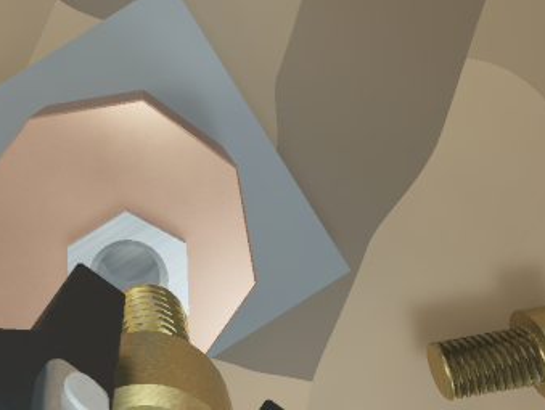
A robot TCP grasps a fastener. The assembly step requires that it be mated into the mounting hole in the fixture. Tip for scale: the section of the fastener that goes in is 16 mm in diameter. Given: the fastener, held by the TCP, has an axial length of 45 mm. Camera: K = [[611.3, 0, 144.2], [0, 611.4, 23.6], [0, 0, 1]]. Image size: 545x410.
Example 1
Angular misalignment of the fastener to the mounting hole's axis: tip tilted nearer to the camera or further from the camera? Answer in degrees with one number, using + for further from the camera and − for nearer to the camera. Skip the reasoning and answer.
0

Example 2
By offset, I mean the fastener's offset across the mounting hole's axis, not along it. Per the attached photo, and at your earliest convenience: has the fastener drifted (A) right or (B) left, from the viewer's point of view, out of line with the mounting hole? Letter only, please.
A

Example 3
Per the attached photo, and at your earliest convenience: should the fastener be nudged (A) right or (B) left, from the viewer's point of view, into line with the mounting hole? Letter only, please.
B

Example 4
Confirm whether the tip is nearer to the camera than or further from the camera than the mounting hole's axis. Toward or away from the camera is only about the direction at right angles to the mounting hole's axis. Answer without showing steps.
nearer

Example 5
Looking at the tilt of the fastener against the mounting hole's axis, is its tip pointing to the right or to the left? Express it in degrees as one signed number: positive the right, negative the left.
0
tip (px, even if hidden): (146, 322)
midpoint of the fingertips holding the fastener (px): (157, 402)
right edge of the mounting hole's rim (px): (160, 282)
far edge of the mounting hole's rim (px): (126, 313)
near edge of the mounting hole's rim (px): (129, 247)
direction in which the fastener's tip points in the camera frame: [0.01, 0.03, 1.00]
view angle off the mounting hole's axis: 21°
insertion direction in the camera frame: [0.01, 0.03, 1.00]
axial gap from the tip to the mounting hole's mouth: 36 mm
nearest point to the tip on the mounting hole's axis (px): (121, 354)
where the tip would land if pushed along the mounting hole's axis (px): (147, 256)
